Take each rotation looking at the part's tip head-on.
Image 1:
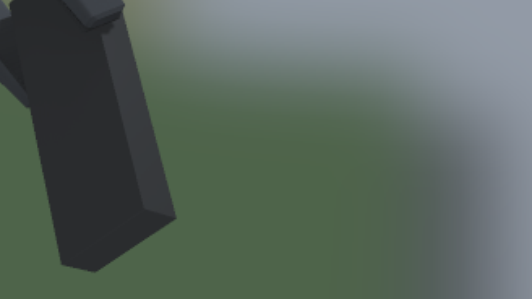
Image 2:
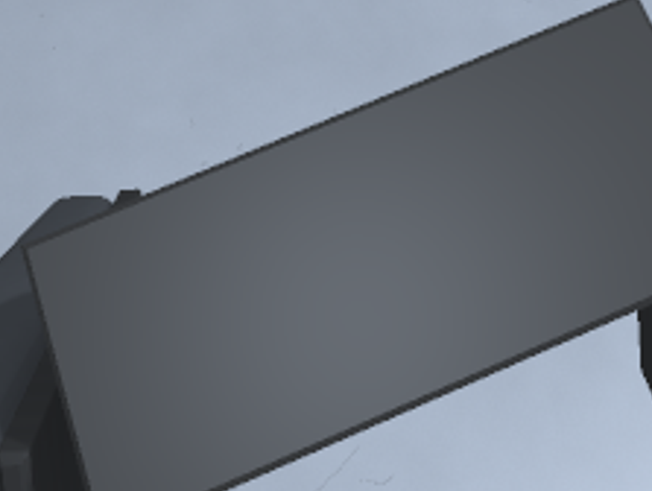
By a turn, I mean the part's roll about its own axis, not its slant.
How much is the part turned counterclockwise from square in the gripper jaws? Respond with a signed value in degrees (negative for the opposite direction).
-18.4
